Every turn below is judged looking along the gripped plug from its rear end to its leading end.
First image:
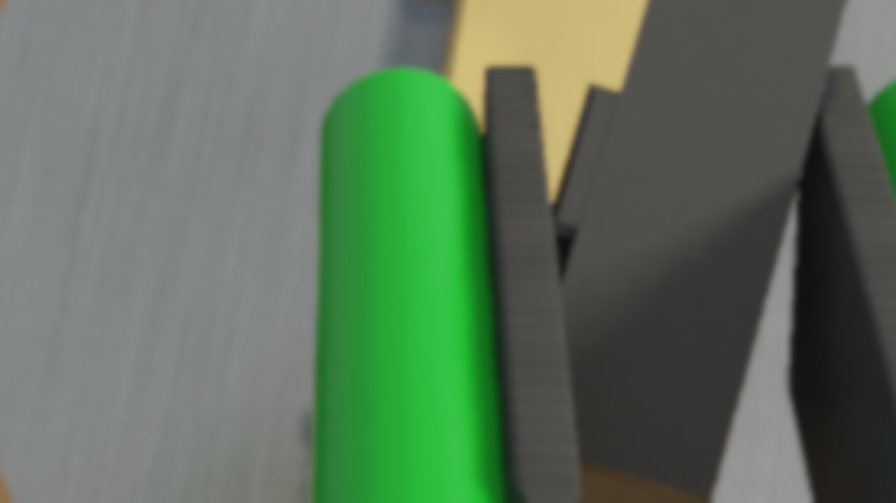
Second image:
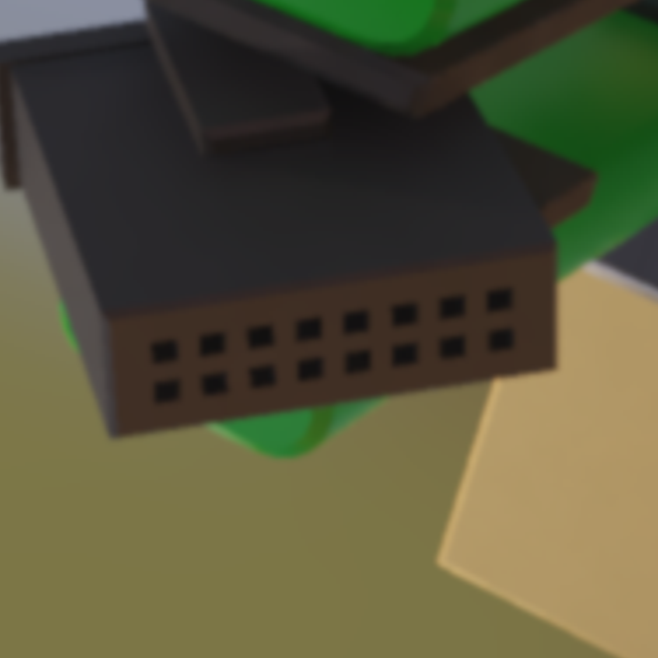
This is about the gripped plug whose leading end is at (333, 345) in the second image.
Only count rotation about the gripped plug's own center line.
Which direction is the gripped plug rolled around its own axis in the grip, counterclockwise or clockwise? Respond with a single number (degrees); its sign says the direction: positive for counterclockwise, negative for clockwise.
-18
